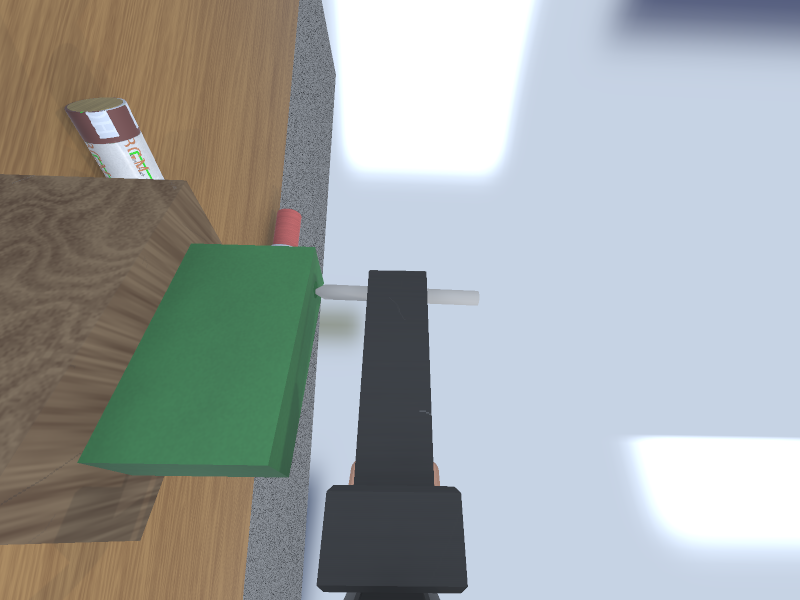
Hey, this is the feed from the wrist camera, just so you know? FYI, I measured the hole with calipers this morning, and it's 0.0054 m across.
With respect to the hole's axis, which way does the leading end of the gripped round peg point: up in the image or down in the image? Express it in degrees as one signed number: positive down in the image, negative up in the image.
-1
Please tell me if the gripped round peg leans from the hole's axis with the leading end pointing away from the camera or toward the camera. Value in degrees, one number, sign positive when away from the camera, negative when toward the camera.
-1
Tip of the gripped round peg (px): (316, 291)
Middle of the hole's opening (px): (315, 289)
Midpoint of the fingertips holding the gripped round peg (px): (397, 286)
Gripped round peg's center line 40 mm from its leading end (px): (446, 296)
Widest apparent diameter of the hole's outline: 18 px
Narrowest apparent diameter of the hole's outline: 4 px
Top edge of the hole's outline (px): (315, 280)
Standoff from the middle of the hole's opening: 0.2 mm
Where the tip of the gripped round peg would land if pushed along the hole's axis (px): (315, 291)
